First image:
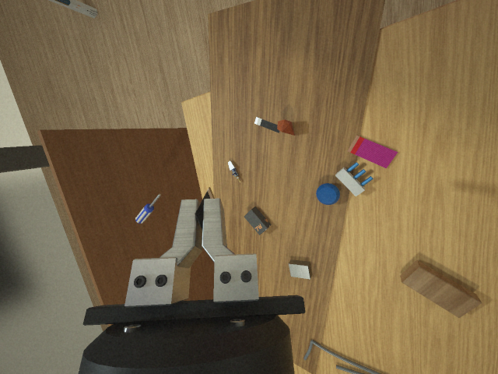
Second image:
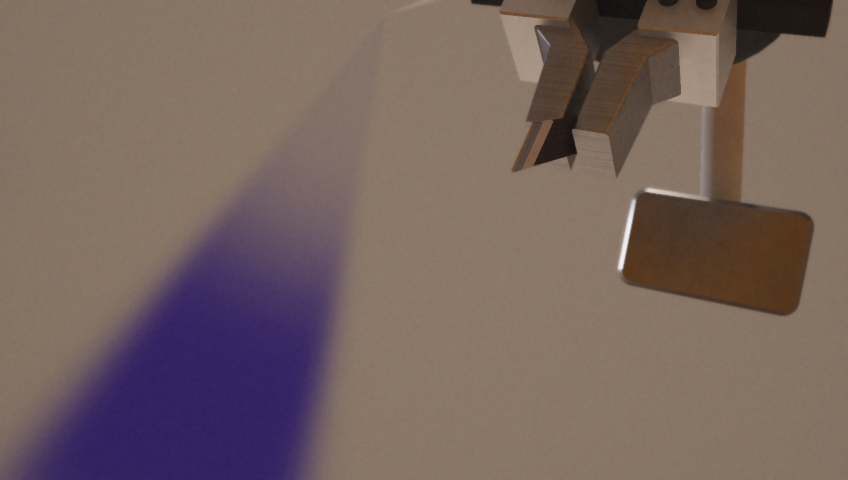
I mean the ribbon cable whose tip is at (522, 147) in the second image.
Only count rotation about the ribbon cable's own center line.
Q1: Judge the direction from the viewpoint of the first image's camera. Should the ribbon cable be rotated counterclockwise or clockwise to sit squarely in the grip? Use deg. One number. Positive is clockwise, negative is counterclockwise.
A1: 17
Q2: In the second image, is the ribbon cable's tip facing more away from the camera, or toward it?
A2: toward
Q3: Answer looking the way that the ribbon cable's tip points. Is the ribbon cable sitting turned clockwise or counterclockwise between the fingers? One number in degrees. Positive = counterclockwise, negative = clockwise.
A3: 17
